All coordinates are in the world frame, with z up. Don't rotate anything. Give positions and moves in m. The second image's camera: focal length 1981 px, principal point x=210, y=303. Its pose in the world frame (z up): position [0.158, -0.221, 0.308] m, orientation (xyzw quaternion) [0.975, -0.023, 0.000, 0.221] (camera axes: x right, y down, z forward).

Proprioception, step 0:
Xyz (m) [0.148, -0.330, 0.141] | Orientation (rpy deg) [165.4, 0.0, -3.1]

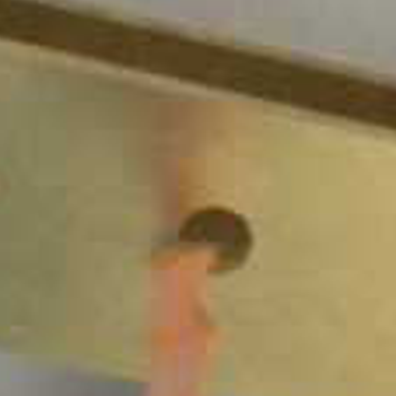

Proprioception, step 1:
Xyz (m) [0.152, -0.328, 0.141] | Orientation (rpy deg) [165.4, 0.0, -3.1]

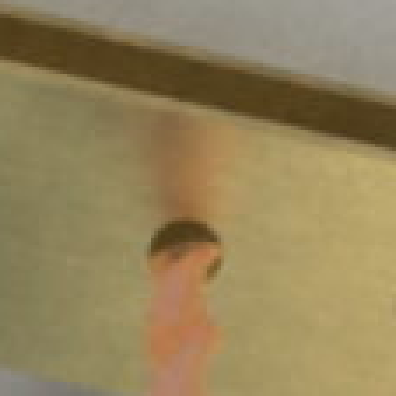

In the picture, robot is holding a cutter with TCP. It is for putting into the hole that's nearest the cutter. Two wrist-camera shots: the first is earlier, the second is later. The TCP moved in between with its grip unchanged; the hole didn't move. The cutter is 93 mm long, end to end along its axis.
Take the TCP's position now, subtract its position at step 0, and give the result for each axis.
[0.004, 0.002, 0.000]

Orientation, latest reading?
[165.4, 0.0, -3.1]
